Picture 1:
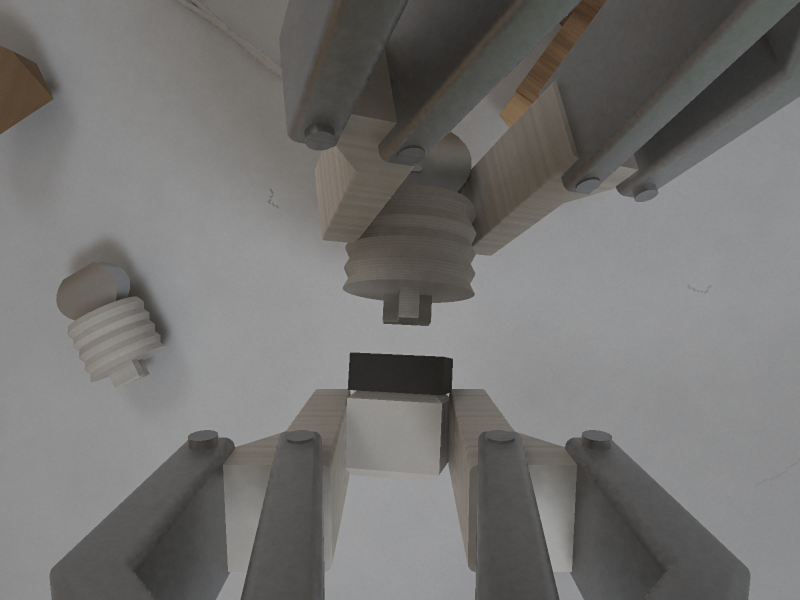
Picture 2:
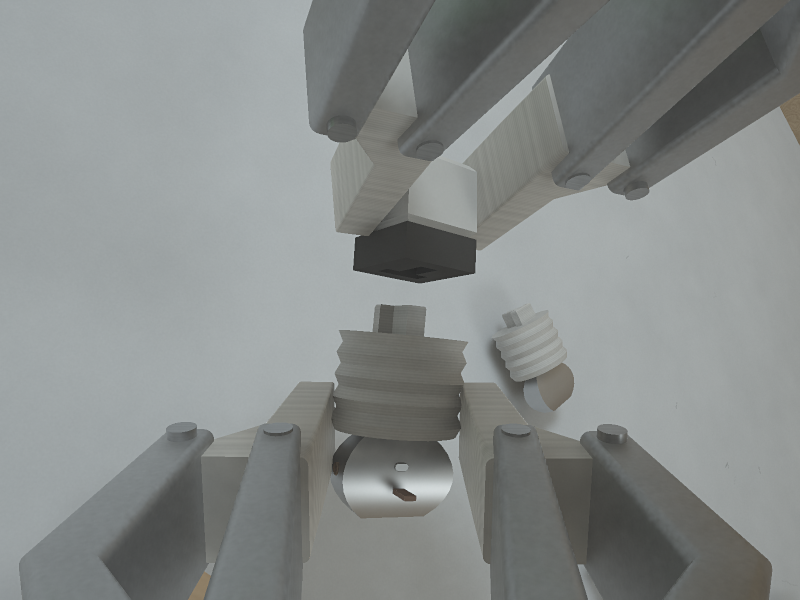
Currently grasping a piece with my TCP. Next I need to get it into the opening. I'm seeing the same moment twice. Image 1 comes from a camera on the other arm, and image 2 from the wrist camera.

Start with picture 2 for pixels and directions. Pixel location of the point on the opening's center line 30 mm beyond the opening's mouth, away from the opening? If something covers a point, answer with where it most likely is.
(405, 413)
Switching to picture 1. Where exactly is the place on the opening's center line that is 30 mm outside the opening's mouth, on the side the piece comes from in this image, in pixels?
(411, 217)
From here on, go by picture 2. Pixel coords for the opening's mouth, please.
(413, 271)
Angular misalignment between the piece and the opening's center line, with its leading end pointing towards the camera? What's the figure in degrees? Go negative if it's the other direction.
4
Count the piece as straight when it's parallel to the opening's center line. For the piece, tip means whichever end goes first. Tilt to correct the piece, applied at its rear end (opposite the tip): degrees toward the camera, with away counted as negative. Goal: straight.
4°
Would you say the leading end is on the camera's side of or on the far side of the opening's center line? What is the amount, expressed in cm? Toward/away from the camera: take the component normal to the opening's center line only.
Far side, 0.1 cm
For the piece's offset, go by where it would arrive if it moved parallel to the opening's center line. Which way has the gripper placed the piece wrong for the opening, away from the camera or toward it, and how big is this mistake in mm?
Away from the camera, 1 mm.
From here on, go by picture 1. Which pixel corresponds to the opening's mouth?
(404, 355)
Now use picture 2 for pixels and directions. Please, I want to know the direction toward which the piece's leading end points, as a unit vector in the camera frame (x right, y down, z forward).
[0.09, -0.99, 0.08]
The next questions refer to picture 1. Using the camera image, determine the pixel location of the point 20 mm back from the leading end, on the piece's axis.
(411, 232)
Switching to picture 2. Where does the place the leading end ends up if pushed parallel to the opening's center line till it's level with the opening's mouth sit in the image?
(408, 272)
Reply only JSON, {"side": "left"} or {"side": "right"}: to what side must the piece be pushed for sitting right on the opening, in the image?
{"side": "right"}
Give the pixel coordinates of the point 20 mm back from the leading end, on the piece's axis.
(398, 399)
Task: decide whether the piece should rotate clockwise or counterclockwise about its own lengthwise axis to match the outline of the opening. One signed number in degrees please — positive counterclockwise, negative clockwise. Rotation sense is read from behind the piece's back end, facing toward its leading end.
-13
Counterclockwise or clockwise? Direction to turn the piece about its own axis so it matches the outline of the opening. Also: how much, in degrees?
Clockwise, 13 degrees
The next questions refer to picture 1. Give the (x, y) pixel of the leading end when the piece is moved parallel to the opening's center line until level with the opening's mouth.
(405, 355)
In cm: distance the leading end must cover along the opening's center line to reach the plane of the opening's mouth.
0.7 cm
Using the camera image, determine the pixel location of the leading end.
(407, 321)
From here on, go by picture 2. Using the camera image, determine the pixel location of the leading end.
(406, 306)
